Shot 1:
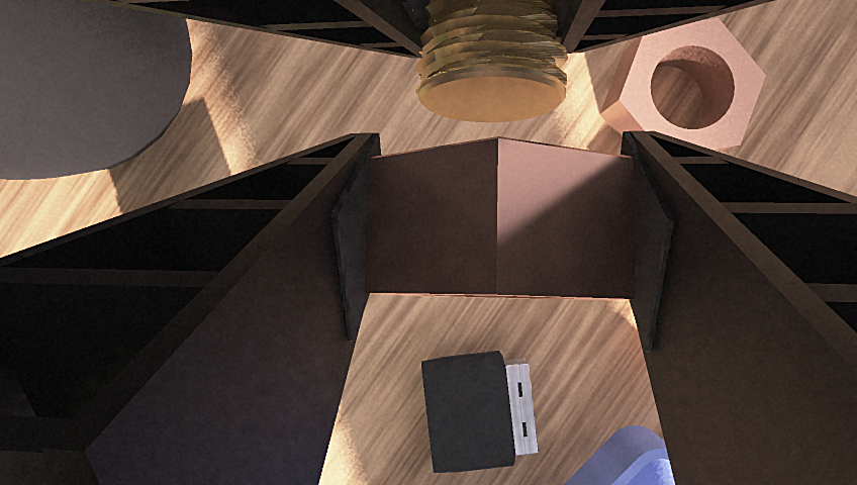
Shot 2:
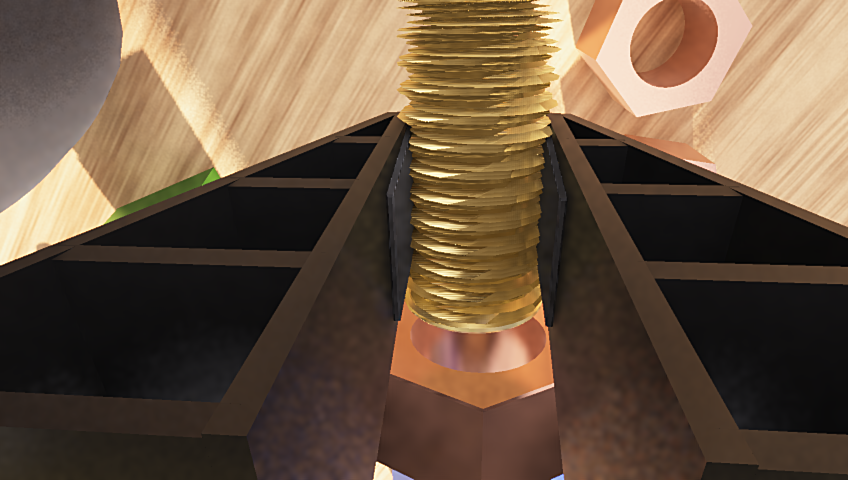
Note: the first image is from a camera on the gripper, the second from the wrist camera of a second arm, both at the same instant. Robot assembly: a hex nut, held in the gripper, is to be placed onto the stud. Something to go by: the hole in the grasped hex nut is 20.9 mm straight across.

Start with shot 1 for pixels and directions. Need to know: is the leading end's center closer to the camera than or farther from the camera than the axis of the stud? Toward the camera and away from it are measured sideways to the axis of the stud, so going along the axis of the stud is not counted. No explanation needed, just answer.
Farther
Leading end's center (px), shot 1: [497, 172]
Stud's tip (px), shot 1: [491, 102]
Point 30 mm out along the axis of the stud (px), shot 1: [487, 333]
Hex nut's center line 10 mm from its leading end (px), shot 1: [496, 245]
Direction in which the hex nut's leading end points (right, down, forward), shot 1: [0.02, -0.99, 0.10]
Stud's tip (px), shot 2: [472, 299]
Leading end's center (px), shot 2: [477, 333]
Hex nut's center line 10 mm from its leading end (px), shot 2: [476, 386]
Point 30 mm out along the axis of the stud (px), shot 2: [469, 464]
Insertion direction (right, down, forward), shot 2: [-0.02, -0.92, -0.39]
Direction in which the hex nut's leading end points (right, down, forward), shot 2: [-0.02, -0.92, -0.39]
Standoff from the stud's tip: 8 mm
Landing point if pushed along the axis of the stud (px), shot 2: [478, 284]
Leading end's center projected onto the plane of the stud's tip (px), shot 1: [498, 113]
